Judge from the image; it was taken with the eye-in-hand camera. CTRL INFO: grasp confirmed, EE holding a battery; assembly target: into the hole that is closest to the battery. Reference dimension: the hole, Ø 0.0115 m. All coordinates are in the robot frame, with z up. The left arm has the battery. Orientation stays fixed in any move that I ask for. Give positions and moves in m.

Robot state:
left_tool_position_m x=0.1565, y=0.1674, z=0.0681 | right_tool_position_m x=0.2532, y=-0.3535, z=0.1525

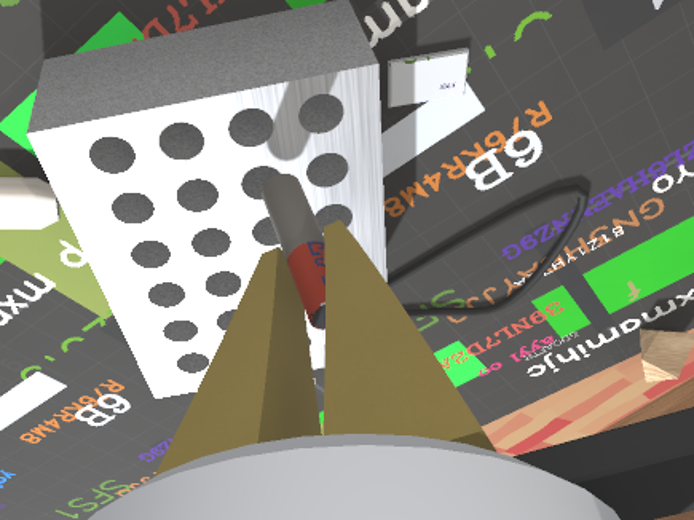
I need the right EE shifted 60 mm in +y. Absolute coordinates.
x=0.2532, y=-0.2935, z=0.1525
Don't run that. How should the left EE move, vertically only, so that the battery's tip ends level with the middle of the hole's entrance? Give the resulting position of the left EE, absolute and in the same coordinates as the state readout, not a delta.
x=0.1565, y=0.1674, z=0.0613
